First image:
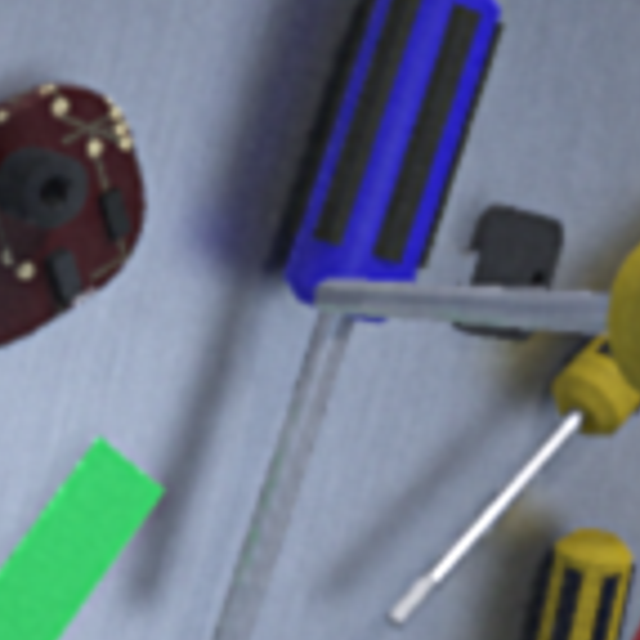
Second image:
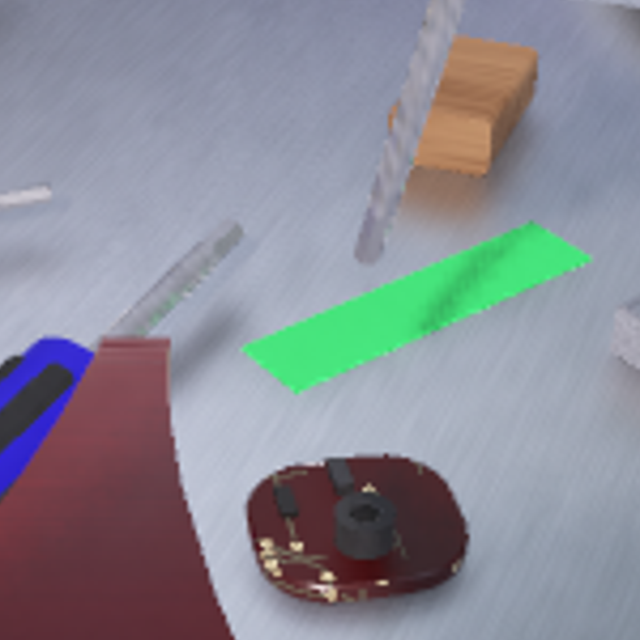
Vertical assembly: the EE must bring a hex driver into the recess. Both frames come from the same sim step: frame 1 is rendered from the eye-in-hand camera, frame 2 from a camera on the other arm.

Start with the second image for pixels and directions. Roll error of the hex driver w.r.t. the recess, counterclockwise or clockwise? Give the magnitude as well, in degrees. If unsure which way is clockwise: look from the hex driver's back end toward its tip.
Can't tell exactly from this view: probably between 33° clockwise and 4° counterclockwise. I'd look again from closer, or from another side.
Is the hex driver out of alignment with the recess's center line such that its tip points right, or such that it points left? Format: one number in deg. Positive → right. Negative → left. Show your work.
Tip at [366, 256]
30 mm back along its center line: [416, 100]
If it were straight, that would be at [374, 59]
The difference has a component of 42.9 px right
At about 7.95 px/mm, that's 42.9 / 7.95 = 5.4 mm
Its back end leans asin(5.4 / 30) = 10° that way, so its tip points left
Final answer: -10
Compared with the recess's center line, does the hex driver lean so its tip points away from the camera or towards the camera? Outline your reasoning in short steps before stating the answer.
If it were straight, the hex driver would be seen about 57° from end-on
It's seen about 42° from end-on
Its back end leans 57 - 42 = 15° towards the camera, so its tip points away from the camera
Final answer: Away
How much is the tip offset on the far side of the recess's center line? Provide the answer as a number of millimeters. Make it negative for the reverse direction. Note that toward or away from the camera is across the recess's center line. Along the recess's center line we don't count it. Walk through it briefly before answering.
The second image: tip at [366, 256], recess at [365, 511]
The first image: tip at [326, 296], recess at [56, 192]
Let g be the gap along the axis, d the offset away from the second image's camera, and s the offset to the right in the second image
s ≈ -1.4 mm
In the second image it looks 35.8 mm out along the axis: 0.75 g + 0.66 d = 35.8
In the first image it looks 1.7 mm across the axis (down is positive): 0.88 d + 0.48 s = 1.7
Solving: g = 45.4 mm, d = 2.7 mm
Final answer: 2.7
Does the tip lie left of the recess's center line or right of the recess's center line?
Left
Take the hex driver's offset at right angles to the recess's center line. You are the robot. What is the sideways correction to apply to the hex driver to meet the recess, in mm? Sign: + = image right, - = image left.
+1.4 mm
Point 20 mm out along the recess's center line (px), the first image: [166, 228]
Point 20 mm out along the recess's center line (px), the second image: [369, 410]
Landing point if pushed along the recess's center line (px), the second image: [356, 499]
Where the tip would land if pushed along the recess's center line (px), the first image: [66, 209]
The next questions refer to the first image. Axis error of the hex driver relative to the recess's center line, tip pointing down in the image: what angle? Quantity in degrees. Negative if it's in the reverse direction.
8
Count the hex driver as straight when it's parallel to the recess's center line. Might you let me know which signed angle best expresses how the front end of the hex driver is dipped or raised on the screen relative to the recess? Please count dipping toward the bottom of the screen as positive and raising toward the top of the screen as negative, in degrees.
+8°
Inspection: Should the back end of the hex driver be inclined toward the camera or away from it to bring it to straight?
The back end should be inclined 17° away from the camera.
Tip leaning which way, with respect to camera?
Away from the camera.
